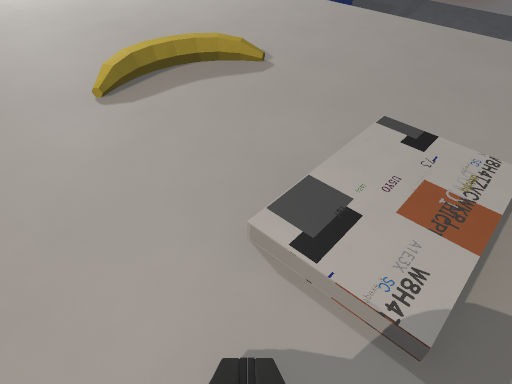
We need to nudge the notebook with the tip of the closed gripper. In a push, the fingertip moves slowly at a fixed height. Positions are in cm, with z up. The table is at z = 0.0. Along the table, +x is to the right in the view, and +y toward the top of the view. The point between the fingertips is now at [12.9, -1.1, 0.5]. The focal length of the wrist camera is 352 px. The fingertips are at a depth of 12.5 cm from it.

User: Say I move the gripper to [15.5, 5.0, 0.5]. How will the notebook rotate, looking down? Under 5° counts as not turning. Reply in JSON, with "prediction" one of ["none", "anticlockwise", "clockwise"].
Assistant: {"prediction": "clockwise"}

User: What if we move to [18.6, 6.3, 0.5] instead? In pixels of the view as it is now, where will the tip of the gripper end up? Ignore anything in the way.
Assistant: [359, 216]

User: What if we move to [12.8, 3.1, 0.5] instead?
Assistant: [244, 268]

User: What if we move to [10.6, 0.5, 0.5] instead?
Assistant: [187, 322]

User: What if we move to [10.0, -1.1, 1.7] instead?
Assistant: [159, 349]

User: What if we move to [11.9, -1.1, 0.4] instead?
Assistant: [217, 365]
